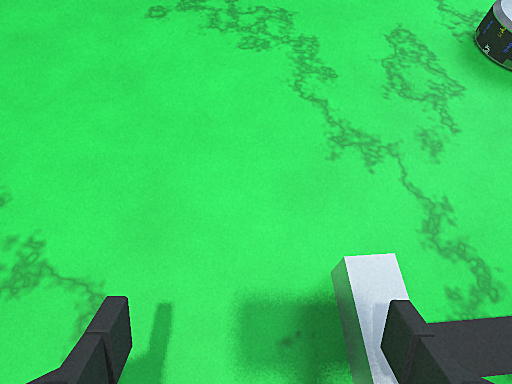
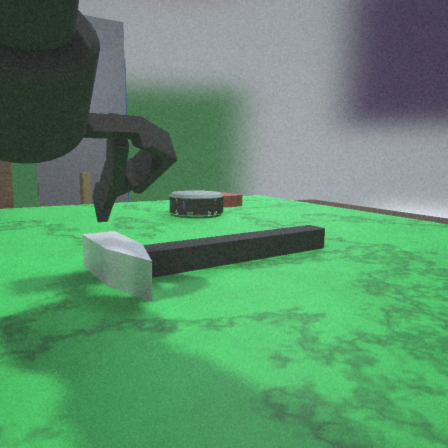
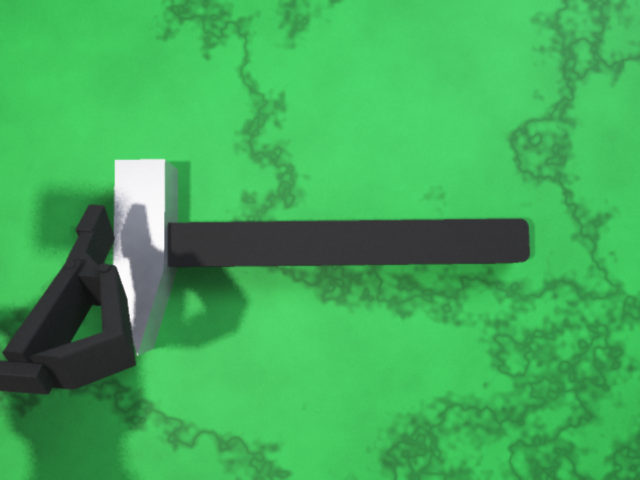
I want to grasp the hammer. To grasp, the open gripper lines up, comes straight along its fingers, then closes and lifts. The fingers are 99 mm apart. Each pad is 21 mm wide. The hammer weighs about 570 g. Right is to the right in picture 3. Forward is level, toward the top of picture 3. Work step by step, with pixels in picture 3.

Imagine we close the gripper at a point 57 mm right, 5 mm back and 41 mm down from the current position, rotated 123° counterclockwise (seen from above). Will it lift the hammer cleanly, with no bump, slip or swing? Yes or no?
Open fingertips: (100, 158) and (177, 307)
Their height above the table: 12 mm
Way in: clear.
The fingers overlap it by 35 mm from their tips.
Width at the pads: 76 mm
Once gripped, the pads press on it about 20° from head-on.
Weight: about 570 g
Center of mass: (169, 239)
The pads can hold that.
Answer: Yes
